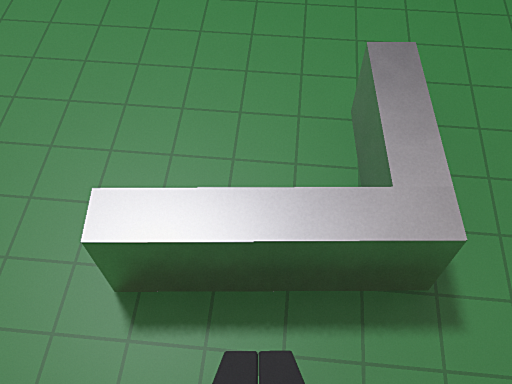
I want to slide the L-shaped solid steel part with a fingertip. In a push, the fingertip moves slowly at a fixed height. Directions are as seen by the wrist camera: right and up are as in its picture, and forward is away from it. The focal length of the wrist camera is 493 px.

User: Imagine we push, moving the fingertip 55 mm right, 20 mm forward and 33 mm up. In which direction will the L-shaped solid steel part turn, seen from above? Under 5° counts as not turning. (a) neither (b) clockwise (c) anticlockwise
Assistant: c

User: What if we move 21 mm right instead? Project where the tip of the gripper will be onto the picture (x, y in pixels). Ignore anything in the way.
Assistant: (338, 381)
